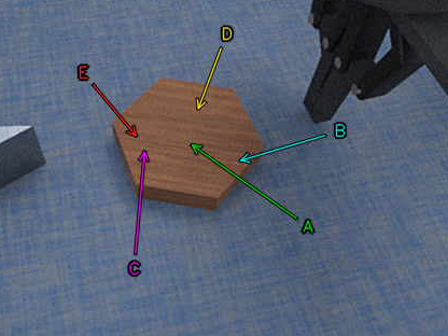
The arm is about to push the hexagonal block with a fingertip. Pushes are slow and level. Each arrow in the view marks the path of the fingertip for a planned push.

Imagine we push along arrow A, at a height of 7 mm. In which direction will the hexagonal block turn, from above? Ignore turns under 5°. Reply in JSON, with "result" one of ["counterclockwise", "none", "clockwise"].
{"result": "none"}
